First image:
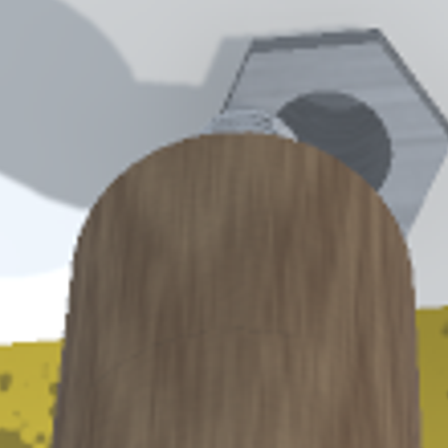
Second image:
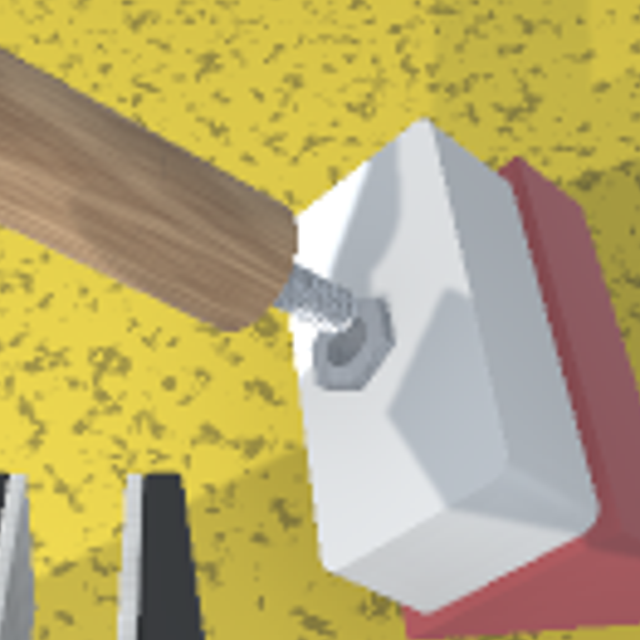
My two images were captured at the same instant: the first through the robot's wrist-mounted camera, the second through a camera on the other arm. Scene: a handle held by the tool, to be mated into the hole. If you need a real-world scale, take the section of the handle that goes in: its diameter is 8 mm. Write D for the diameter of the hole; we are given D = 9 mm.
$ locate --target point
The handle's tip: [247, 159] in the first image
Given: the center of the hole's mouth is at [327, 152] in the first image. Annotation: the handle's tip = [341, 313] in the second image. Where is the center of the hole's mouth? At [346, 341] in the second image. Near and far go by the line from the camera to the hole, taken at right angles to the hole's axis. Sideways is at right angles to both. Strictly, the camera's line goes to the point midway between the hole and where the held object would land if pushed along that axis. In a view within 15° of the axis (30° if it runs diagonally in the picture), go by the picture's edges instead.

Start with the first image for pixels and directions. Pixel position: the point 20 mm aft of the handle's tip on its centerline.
[243, 290]
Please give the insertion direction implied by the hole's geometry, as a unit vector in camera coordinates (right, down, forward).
[-0.02, -0.56, 0.83]
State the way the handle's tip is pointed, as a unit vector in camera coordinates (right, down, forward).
[-0.06, -0.59, 0.80]
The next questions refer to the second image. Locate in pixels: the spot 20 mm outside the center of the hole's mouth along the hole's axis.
[259, 289]
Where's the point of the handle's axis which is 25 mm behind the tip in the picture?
[226, 254]
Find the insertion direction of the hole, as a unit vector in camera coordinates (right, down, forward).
[0.73, 0.35, 0.58]
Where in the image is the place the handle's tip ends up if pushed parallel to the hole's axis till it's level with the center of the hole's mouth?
[343, 315]
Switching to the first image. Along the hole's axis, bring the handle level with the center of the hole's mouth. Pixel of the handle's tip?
[248, 155]
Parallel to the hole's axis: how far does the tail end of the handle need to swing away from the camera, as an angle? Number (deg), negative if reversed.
-2
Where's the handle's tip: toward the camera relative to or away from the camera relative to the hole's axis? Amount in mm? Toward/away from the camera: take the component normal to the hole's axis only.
1.0 mm away
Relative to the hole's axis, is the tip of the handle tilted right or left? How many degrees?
3° left
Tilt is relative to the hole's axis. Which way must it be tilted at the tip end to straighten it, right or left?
right
